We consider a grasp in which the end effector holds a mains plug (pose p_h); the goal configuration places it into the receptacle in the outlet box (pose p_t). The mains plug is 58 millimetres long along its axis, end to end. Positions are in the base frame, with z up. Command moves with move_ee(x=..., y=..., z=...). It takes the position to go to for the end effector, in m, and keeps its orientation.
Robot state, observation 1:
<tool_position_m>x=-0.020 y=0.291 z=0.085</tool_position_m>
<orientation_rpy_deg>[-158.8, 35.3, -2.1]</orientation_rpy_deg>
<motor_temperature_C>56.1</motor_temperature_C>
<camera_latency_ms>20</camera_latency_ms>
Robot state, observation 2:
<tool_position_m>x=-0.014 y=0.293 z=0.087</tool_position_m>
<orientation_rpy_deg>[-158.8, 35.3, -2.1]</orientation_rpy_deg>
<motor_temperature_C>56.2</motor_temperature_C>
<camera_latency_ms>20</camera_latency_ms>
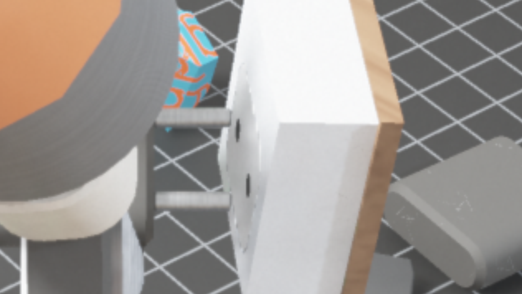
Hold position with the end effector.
move_ee(x=-0.014, y=0.293, z=0.087)
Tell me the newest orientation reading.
[-158.8, 35.3, -2.1]
